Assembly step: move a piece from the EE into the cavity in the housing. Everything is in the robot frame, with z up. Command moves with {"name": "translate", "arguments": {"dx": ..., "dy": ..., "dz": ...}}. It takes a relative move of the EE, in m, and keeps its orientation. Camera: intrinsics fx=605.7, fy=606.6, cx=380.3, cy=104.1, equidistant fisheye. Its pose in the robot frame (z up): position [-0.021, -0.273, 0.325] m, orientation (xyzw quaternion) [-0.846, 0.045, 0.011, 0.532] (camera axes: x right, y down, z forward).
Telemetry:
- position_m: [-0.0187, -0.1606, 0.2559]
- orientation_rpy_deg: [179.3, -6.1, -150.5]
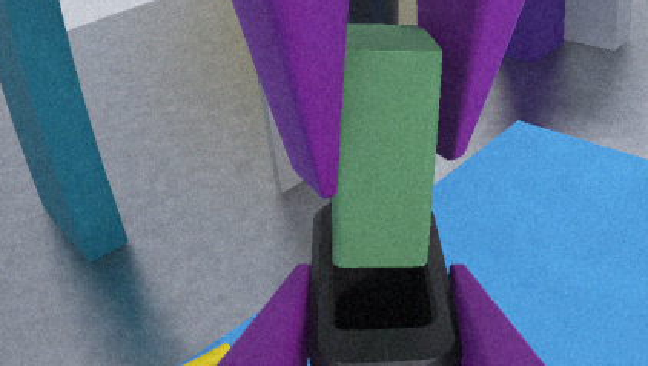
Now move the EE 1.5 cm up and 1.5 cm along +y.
{"name": "translate", "arguments": {"dx": 0.0000, "dy": 0.0150, "dz": 0.0150}}
